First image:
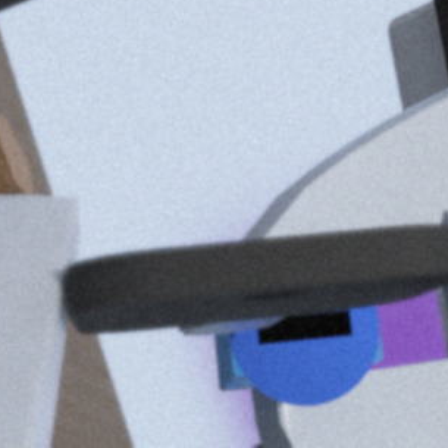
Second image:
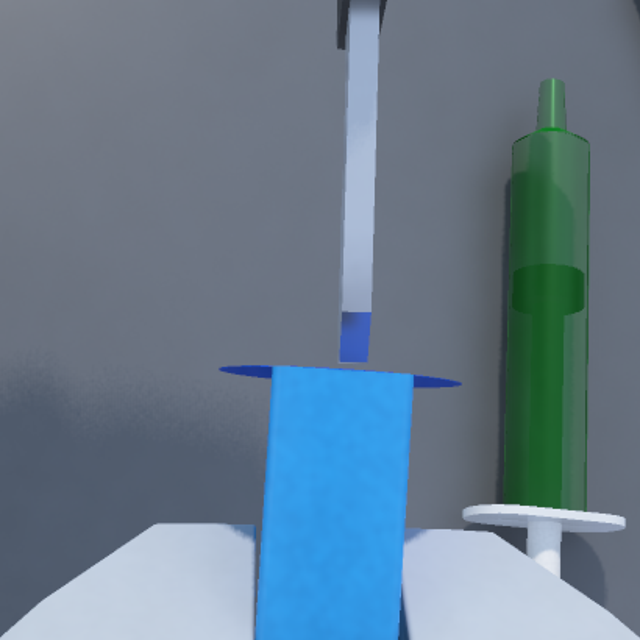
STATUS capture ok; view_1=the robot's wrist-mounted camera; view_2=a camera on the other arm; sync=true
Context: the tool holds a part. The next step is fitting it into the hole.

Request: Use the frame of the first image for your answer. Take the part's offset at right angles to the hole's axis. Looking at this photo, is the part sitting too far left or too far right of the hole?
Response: It's sitting too far left.
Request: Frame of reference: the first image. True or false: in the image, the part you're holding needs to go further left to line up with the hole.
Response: False
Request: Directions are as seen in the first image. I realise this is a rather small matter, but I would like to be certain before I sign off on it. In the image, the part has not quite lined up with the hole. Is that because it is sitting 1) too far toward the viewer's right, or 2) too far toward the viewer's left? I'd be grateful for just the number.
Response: 2
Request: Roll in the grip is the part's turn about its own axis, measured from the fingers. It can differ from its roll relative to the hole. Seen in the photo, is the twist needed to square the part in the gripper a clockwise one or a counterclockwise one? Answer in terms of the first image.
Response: It's a clockwise twist.
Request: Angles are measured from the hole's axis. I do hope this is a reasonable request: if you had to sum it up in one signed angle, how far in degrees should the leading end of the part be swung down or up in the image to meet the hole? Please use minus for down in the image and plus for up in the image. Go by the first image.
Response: -2°
